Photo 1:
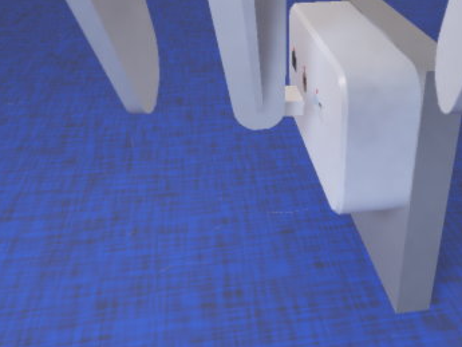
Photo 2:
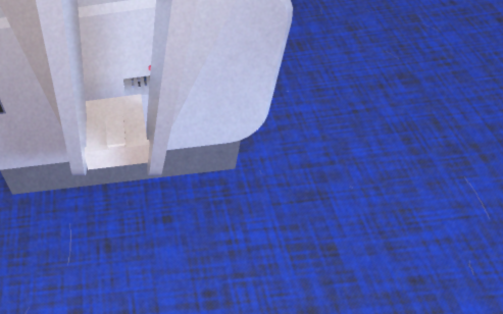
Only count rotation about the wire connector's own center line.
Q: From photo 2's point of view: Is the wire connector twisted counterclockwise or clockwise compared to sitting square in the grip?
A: counterclockwise
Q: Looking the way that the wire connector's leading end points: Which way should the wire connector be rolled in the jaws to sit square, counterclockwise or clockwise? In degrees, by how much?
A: 6.6° clockwise
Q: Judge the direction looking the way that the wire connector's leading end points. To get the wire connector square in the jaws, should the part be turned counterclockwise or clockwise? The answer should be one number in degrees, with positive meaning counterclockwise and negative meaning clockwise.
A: -6.6
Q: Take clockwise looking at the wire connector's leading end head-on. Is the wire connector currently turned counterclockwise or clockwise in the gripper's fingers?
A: clockwise
